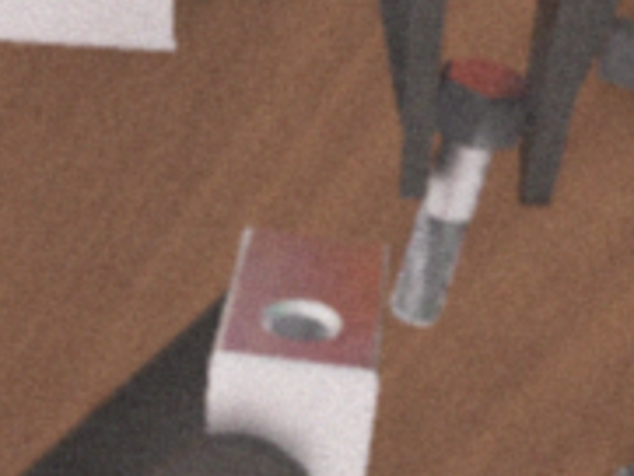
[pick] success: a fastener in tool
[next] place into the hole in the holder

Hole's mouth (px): (300, 320)
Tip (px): (414, 310)
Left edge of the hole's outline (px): (270, 316)
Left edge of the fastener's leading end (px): (390, 304)
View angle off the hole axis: 61 degrees
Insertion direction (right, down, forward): [-0.08, 0.82, 0.57]
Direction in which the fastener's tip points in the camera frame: [-0.19, 0.74, 0.64]
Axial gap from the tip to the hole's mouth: 3 mm
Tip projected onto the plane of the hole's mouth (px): (410, 334)

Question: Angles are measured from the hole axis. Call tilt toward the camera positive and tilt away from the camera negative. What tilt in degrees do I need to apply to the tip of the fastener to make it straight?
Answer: +5°

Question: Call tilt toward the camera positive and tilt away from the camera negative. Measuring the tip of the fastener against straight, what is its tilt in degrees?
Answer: -5°

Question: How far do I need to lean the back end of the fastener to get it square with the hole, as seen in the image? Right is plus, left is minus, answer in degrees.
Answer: -7°

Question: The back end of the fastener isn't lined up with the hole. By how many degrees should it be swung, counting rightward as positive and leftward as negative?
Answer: -7°
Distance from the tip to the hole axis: 13 mm
